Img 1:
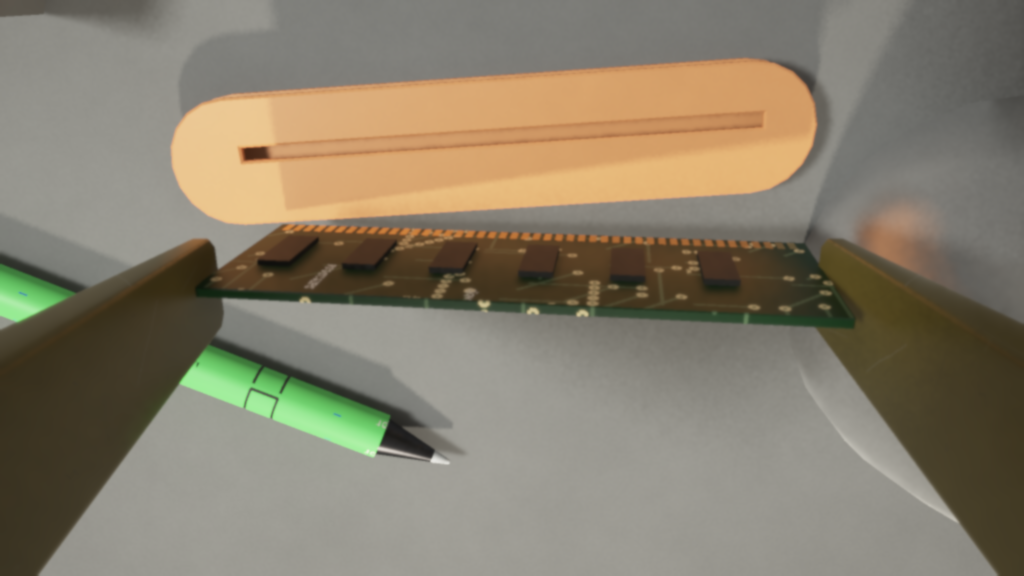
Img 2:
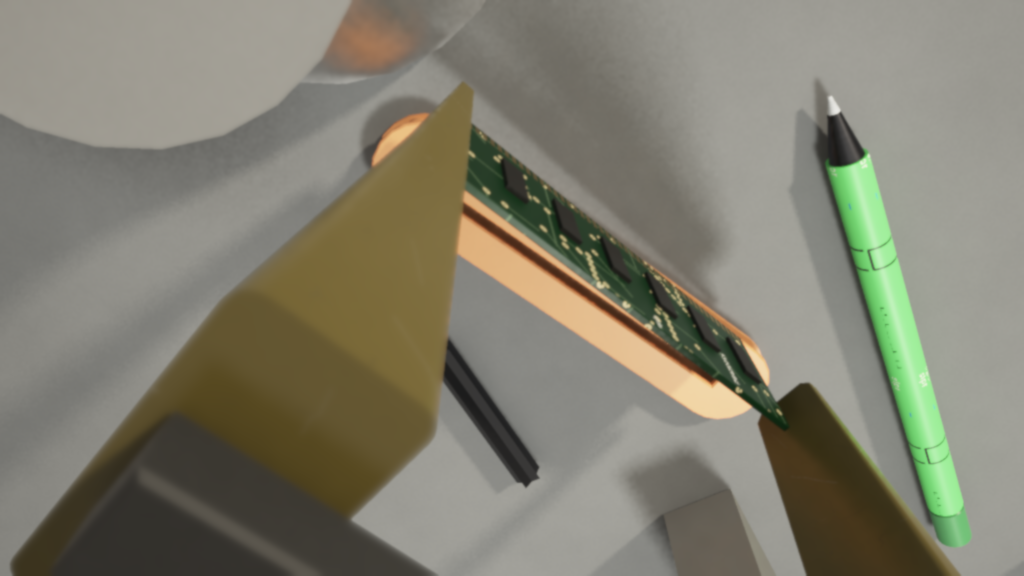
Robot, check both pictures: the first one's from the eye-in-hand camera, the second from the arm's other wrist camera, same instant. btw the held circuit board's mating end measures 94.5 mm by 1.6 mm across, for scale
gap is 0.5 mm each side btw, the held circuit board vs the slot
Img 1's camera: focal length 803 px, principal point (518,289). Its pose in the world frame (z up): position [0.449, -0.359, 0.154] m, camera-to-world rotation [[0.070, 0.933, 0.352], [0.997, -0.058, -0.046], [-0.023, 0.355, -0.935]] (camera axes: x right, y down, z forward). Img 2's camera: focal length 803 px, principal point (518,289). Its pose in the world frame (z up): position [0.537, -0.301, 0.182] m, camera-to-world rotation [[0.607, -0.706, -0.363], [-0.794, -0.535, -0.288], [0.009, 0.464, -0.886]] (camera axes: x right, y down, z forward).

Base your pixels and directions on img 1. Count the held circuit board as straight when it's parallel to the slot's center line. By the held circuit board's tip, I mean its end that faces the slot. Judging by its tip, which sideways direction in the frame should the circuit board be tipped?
Left

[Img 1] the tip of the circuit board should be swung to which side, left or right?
left

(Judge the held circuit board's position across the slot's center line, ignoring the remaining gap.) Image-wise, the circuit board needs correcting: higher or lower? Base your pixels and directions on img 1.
Higher

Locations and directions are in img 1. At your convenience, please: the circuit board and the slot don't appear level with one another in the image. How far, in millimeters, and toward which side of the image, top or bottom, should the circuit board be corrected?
Toward the top, 16.6 mm

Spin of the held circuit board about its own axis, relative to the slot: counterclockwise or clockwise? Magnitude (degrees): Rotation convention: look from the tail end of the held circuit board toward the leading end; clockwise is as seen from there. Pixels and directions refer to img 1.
Clockwise, 4°

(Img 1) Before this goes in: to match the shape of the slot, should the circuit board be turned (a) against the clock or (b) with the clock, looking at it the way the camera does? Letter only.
a

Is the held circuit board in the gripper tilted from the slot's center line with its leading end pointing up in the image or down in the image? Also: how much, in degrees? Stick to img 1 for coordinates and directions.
0°

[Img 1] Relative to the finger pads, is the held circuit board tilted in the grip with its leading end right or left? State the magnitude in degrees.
Right, 7°

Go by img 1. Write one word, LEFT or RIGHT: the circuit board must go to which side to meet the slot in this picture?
LEFT

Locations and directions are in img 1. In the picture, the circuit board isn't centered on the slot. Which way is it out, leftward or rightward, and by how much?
Rightward, 6.5 mm
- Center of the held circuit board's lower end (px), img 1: (533,237)
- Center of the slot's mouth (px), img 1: (498,137)
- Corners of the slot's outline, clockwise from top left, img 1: (247,147), (756,113), (755,128), (250,161)
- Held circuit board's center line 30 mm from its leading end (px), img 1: (511,297)
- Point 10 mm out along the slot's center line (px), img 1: (496,148)
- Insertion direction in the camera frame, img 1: [0.02, -0.35, 0.93]
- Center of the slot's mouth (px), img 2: (574,285)
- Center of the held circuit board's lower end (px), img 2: (605,234)
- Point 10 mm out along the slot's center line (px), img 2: (577,305)
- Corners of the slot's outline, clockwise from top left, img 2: (419,172), (714,377), (707,383), (413,180)
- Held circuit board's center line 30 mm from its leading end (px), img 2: (633,304)
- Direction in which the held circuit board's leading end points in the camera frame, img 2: [-0.09, -0.52, 0.85]
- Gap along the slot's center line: 0.71 cm
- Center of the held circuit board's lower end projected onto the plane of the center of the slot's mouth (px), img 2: (602,221)
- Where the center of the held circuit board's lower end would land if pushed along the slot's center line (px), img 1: (534,225)

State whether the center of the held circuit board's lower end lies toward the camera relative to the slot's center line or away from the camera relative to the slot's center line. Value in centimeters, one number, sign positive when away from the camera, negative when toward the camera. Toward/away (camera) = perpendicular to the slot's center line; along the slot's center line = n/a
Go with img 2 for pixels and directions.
-1.50

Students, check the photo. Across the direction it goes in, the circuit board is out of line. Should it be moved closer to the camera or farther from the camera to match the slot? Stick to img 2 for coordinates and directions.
Farther
